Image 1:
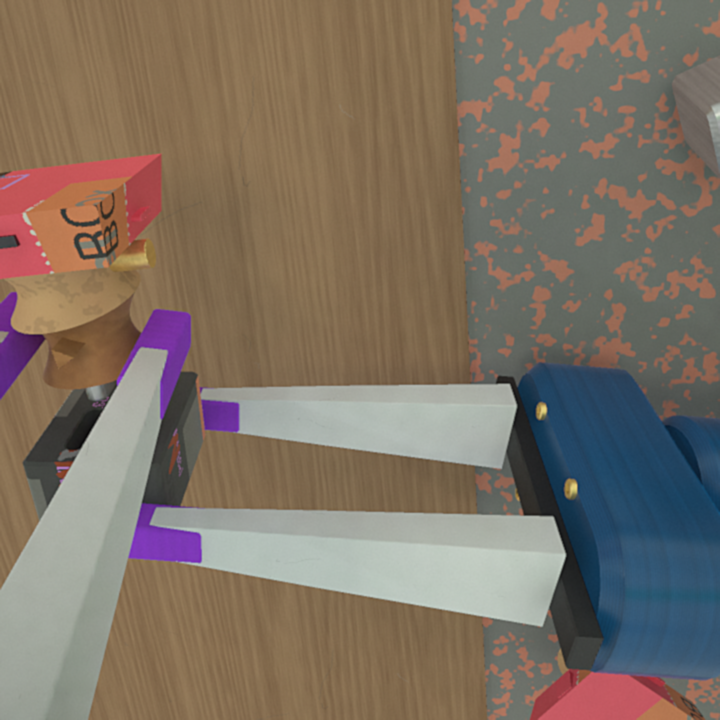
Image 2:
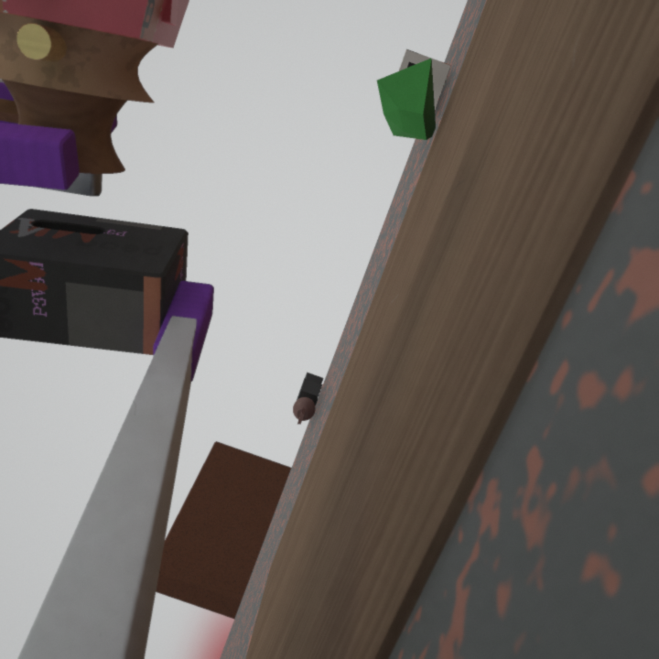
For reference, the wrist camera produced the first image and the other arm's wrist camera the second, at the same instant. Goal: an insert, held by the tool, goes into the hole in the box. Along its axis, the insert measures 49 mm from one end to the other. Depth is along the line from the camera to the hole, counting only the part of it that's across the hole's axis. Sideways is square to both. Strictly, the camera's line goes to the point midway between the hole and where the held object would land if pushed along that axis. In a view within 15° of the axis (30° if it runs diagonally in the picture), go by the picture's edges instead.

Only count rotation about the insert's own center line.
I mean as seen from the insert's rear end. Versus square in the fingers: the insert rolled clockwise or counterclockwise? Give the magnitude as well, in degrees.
clockwise, 1.8°
